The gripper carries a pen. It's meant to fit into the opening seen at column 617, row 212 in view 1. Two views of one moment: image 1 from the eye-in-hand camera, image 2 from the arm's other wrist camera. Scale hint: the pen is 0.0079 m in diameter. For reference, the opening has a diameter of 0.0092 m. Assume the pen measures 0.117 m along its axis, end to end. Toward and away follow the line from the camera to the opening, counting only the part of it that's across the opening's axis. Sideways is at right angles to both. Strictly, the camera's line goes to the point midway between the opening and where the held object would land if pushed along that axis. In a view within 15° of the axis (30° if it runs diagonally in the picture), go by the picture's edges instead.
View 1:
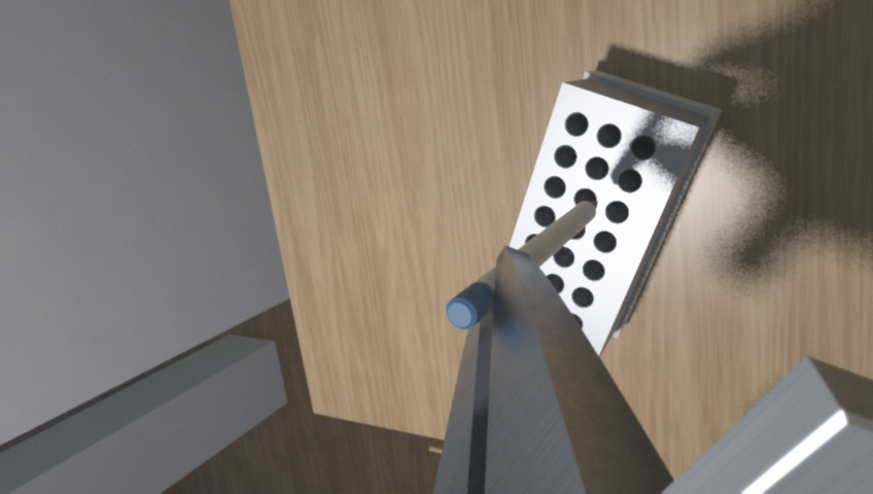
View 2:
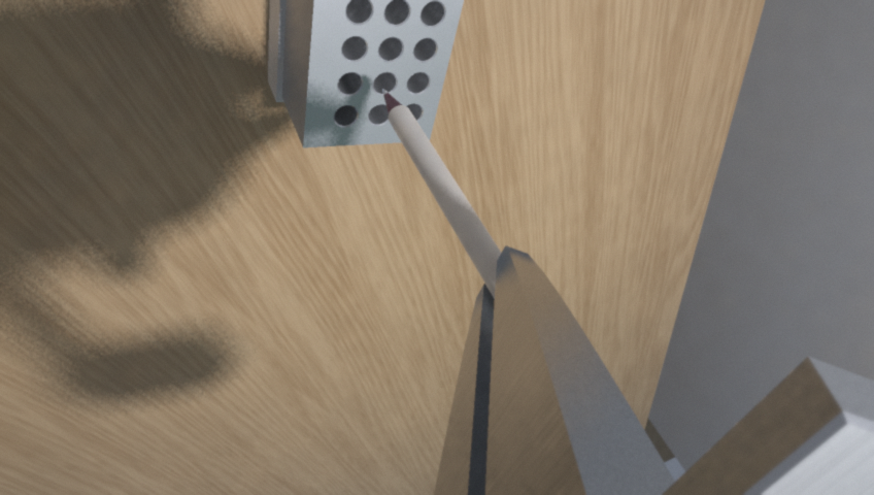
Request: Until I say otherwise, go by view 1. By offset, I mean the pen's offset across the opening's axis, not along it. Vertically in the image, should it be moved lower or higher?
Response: Lower
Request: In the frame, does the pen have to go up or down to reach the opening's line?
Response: It has to go down in the frame.
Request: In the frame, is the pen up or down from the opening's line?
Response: It's up from the line in the frame.
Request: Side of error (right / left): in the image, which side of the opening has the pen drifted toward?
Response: Left
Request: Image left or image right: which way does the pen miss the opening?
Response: Image left
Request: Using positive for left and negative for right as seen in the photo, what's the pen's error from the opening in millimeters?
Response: +4 mm
